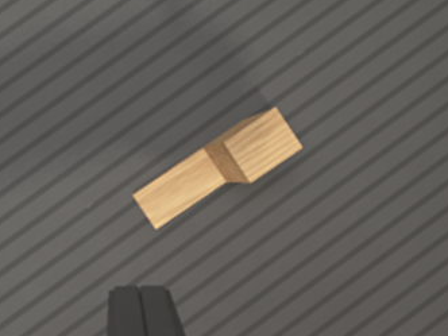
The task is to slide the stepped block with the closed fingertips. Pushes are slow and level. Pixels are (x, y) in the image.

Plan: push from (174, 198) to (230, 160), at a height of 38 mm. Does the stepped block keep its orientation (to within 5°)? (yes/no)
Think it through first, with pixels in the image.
In the image, it goes mostly right.
The center of mass is at (231, 156). Projected to the push's height, it's at (237, 155).
The push's line passes through the center of mass.
Pushing right, through the center of mass, slides it with almost no turn.
Answer: yes
